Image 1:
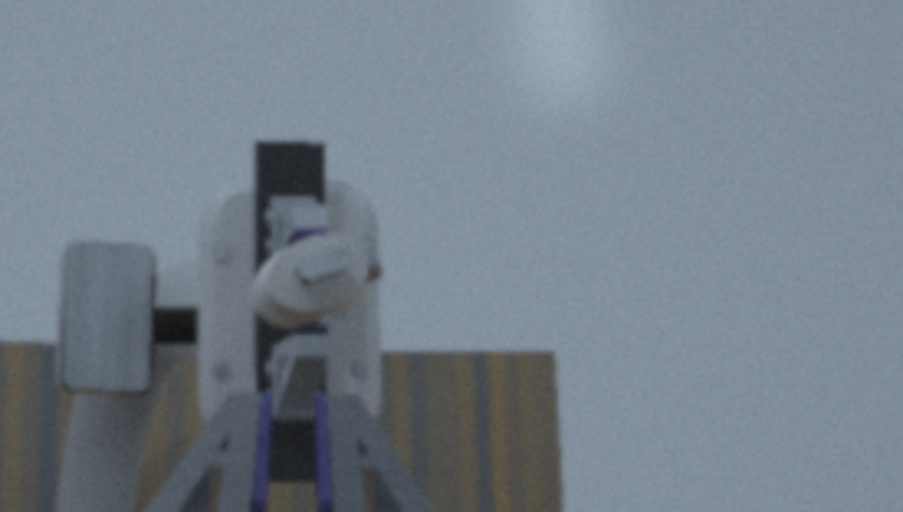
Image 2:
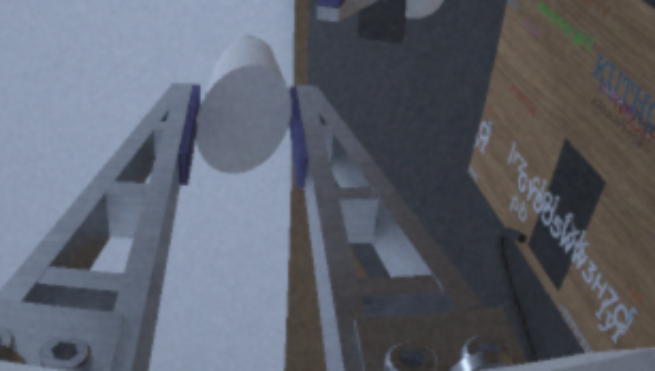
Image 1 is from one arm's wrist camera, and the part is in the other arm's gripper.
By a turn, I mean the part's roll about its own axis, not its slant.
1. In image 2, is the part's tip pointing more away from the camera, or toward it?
Away
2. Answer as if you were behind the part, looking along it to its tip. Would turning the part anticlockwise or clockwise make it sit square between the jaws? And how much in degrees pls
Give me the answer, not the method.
Anticlockwise, 19°
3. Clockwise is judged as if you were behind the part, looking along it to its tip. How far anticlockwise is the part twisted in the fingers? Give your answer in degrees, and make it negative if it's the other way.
-19
